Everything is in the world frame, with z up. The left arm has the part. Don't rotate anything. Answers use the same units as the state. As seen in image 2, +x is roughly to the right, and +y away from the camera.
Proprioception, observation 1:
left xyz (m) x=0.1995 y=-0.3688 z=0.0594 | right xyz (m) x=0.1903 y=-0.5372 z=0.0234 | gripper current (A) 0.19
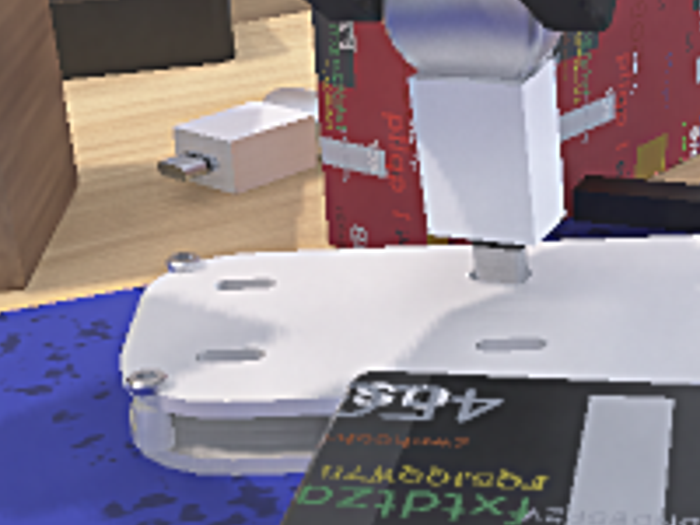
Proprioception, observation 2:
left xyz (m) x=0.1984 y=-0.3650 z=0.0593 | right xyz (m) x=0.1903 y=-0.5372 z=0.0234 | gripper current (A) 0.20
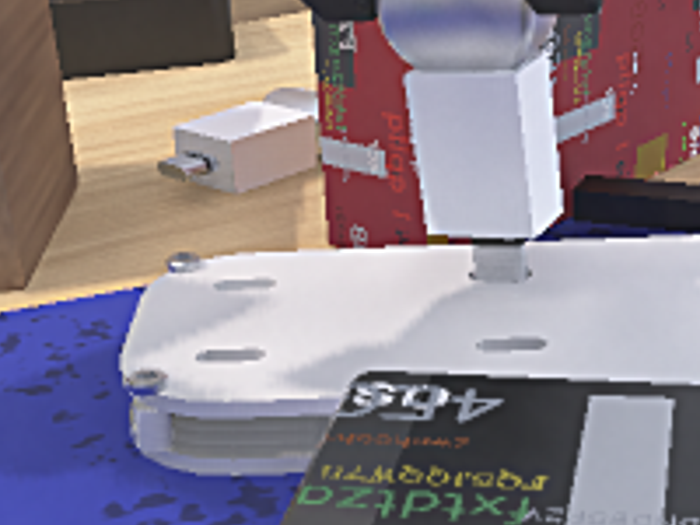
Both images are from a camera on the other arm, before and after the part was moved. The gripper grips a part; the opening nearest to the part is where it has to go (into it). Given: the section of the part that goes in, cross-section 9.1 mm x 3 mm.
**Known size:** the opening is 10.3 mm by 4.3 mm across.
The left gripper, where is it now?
x=0.1984 y=-0.3650 z=0.0593
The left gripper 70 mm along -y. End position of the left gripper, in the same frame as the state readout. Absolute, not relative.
x=0.1984 y=-0.4350 z=0.0593
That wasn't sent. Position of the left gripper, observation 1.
x=0.1995 y=-0.3688 z=0.0594
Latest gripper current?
0.20 A
